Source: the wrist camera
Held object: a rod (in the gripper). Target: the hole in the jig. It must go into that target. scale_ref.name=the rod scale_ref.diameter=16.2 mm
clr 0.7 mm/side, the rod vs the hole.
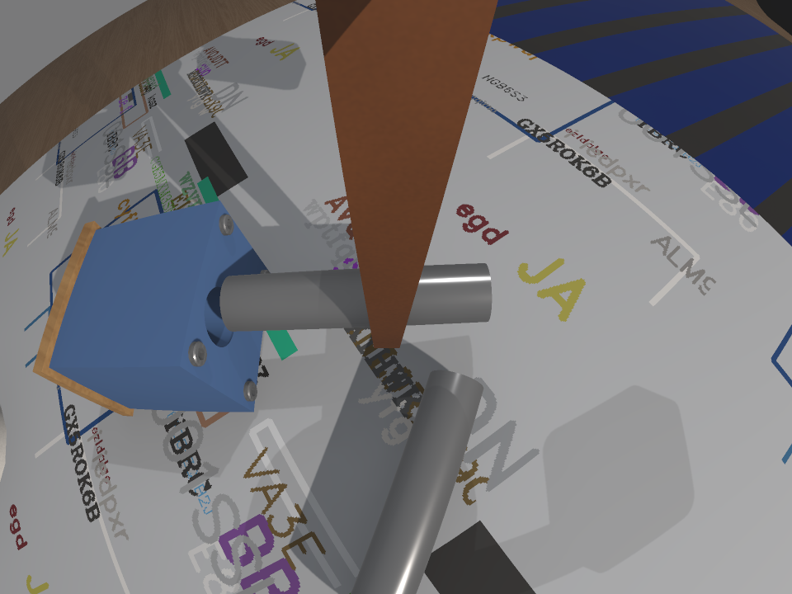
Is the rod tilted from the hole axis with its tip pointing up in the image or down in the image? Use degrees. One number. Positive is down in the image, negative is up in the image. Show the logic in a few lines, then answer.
Tip at [231, 303]
50 mm back along its center line: [403, 296]
If it were straight, that would be at [401, 287]
The difference has a component of 8.6 px down in the image
At about 3.73 px/mm, that's 8.6 / 3.73 = 2.3 mm
Its tail end leans asin(2.3 / 50) = 3° that way, so its tip points up in the image
Final answer: -3

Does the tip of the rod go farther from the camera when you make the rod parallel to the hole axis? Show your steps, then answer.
If it were straight, the rod would be seen about 61° from end-on
It's seen about 66° from end-on
Its tail end leans 66 - 61 = 5° farther from the camera, so its tip points closer to the camera
Final answer: yes

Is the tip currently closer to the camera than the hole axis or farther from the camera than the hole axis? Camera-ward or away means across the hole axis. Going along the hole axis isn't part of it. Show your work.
Tip at [231, 303], hole at [220, 317]
Gap along the axis ≈ 3.1 mm
Pushed straight in, it lands at [222, 304]
Its miss has a component of 3.4 px farther from the camera
Scale that way ≈ 1.69 px/mm
Offset = 3.4 / 1.69 = 2.0 mm
Final answer: farther

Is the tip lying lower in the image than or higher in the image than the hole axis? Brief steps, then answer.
Tip at [231, 303], hole at [220, 317]
Gap along the axis ≈ 3.1 mm
Pushed straight in, it lands at [222, 304]
Its miss has a component of 12.2 px up in the image
Scale that way ≈ 3.42 px/mm
Offset = 12.2 / 3.42 = 3.6 mm
Final answer: higher
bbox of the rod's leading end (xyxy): [219, 275, 241, 331]
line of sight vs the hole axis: 59 degrees
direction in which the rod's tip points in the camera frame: [-1.00, 0.04, 0.03]
